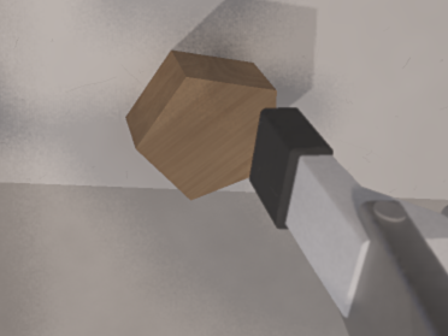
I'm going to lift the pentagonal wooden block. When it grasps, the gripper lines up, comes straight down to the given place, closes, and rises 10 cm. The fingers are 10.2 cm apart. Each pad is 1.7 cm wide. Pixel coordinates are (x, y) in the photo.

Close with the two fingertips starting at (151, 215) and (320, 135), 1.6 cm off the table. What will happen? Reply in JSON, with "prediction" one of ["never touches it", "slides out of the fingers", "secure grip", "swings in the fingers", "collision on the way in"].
{"prediction": "slides out of the fingers"}
